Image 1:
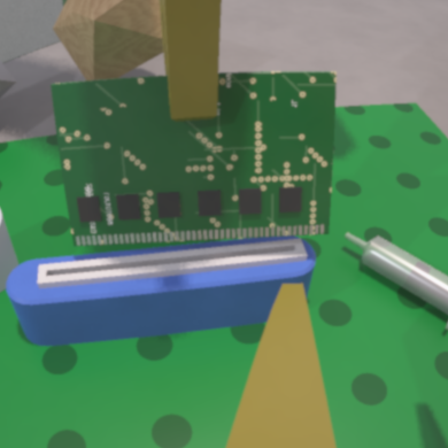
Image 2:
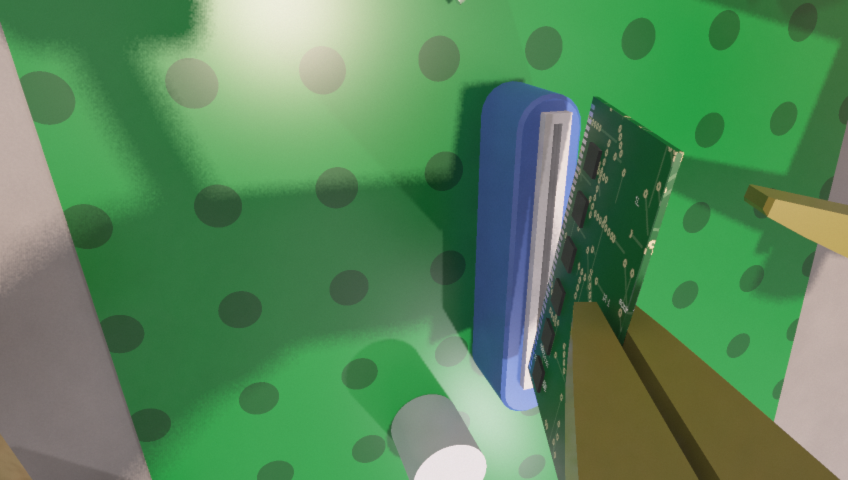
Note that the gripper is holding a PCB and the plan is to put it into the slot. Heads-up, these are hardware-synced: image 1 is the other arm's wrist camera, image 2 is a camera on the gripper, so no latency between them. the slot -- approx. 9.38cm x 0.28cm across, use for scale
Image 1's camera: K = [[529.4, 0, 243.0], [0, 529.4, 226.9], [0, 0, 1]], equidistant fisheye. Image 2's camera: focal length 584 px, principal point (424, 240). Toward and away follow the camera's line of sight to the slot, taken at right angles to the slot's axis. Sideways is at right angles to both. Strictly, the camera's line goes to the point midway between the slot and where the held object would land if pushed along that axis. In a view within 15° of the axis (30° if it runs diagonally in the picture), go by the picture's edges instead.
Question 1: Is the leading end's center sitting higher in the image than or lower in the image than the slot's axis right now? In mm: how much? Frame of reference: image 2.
higher, 7.5 mm
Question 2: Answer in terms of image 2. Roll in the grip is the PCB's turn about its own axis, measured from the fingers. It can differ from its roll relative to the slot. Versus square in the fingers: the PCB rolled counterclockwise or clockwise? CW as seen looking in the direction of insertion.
clockwise
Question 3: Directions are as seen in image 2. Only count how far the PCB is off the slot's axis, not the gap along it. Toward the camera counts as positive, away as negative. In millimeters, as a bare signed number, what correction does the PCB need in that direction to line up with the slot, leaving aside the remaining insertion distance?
-7.6
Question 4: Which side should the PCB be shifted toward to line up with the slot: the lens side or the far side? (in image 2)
the far side
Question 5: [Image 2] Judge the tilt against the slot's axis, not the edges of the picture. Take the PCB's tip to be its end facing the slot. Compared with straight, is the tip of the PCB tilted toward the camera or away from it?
The tip is tilted 14° away from the camera.
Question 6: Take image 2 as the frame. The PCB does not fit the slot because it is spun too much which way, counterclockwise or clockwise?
clockwise
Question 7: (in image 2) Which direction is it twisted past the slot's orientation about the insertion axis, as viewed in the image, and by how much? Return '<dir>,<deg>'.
clockwise,7
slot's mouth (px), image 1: (172, 260)
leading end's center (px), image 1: (200, 239)
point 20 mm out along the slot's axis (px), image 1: (170, 220)
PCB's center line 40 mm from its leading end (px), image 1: (195, 130)
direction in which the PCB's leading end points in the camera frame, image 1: [0.01, 0.90, 0.44]
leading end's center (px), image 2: (559, 245)
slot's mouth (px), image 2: (545, 264)
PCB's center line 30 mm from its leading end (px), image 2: (583, 292)
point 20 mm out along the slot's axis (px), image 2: (578, 291)
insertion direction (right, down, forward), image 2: [-0.31, -0.37, 0.87]
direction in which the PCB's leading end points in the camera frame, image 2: [0.00, -0.40, 0.92]
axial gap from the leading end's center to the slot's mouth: 8.6 mm
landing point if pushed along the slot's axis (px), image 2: (545, 235)
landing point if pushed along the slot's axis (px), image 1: (200, 255)
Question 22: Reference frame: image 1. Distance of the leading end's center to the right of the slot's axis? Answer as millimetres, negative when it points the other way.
10.4
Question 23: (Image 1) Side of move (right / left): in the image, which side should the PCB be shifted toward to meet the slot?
Left
